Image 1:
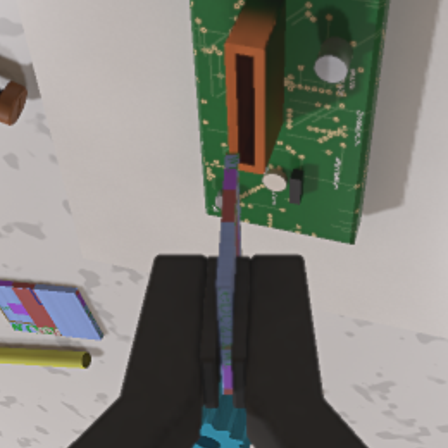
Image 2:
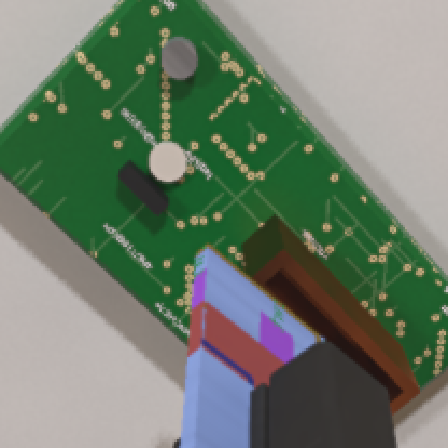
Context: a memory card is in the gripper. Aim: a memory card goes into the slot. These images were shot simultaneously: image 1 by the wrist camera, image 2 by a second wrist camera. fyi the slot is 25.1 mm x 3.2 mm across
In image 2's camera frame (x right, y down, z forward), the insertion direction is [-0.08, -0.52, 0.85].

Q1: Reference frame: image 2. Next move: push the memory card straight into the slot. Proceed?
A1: Not yet. Swing the memory card's back end 8 deg right and 15 deg towards the camera, pivoting on its leading end. Move the memory card 7 mm right and 11 mm away from the camera. Then push it straight in.
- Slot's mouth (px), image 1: (245, 113)
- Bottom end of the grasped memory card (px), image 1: (234, 207)
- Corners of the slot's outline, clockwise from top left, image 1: (235, 53), (254, 56), (255, 166), (238, 163)
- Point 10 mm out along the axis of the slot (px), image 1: (229, 153)
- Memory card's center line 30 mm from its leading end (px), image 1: (227, 335)
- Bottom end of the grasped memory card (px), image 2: (274, 306)
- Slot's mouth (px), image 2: (336, 339)
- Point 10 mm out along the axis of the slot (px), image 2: (346, 372)
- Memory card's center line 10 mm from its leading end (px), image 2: (273, 363)
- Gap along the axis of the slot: 10 mm
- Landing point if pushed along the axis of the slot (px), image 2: (267, 275)
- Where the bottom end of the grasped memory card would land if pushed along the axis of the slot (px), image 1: (249, 167)
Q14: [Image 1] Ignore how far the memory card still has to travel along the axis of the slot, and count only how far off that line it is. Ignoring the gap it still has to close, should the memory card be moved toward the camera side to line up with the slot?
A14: Yes
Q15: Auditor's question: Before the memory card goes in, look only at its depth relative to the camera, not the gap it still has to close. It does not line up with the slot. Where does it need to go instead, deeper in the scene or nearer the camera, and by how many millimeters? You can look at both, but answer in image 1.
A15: Nearer the camera, 12 mm
